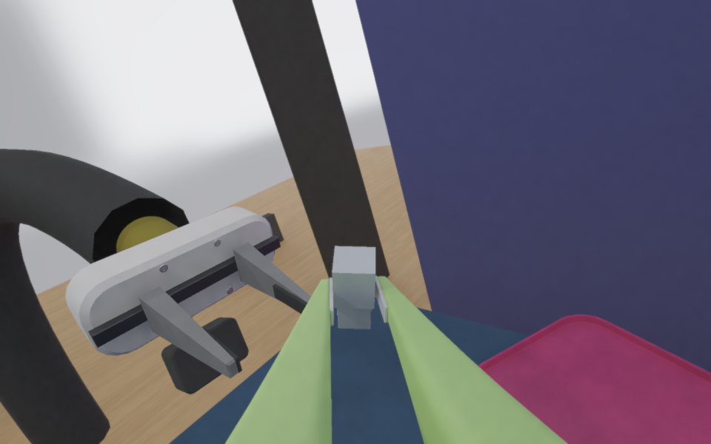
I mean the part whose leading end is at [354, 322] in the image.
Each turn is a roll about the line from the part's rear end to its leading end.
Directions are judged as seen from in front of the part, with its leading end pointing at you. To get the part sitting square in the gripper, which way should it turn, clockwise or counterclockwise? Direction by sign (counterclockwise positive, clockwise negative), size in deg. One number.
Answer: -6
